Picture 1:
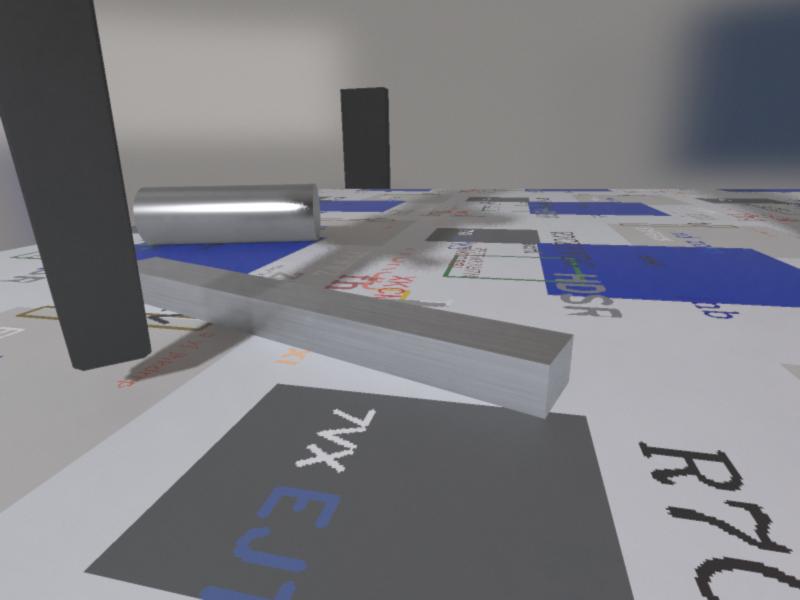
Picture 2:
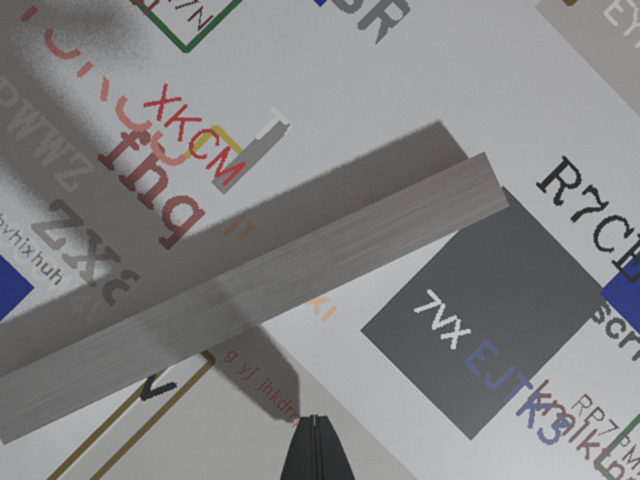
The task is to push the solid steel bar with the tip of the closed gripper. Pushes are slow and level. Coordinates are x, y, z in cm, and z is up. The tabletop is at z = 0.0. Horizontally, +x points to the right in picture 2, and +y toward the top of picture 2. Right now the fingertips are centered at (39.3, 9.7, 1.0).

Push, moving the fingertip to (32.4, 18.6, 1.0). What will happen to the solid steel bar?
It slides, and turns clockwise by about 35° (seen from above).

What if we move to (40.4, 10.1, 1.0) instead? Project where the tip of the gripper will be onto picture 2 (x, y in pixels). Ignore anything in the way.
(343, 426)

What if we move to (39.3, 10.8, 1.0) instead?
(314, 407)
